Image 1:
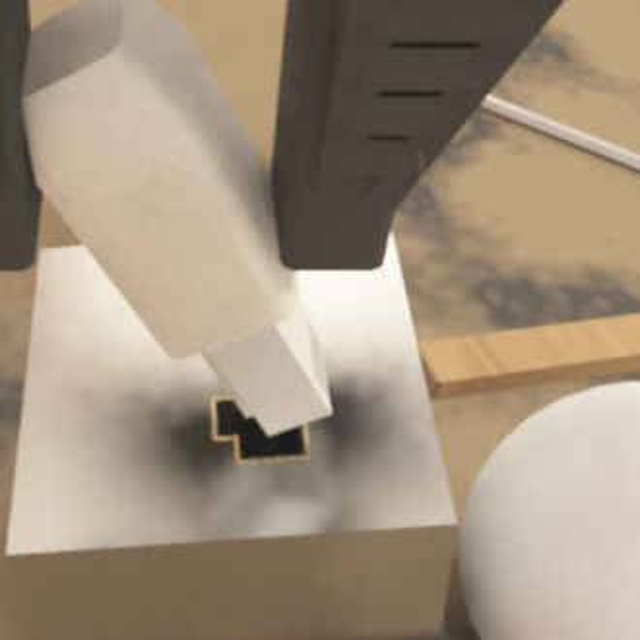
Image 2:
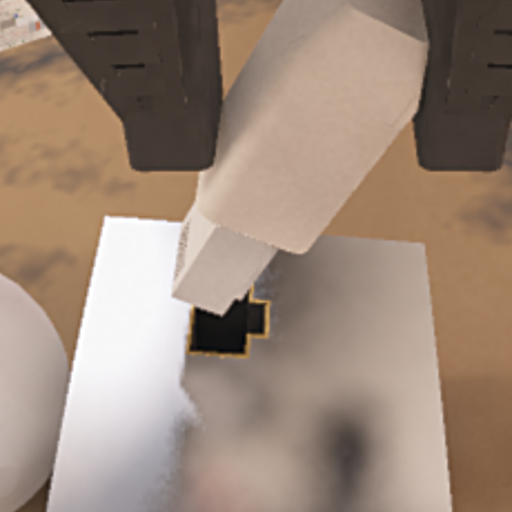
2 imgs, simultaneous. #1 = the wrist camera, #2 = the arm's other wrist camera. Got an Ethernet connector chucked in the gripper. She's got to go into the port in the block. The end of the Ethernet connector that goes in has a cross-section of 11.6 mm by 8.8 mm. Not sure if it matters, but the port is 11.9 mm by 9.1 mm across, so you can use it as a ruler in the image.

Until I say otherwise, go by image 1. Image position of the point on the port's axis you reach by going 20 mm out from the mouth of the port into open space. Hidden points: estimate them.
(259, 271)
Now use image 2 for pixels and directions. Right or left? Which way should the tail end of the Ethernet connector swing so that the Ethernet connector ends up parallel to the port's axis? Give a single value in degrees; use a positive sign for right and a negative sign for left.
-21.8
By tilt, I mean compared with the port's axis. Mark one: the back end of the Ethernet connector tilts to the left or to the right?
right
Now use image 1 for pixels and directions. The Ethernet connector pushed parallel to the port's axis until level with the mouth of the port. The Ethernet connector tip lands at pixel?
(297, 423)
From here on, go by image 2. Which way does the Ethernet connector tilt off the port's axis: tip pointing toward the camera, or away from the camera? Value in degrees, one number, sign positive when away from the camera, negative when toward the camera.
1.3
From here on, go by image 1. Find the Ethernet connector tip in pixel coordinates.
(295, 383)
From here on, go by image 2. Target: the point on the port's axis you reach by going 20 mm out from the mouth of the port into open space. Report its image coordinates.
(228, 197)
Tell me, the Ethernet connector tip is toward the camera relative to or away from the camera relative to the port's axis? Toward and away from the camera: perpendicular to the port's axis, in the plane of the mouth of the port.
Away
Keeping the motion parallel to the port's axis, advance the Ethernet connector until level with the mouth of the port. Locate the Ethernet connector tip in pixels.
(198, 304)
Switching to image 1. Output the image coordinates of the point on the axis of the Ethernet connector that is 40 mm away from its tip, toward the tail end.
(89, 65)
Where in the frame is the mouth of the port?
(268, 414)
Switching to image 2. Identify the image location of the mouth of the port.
(220, 315)
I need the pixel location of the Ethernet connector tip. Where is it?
(200, 270)
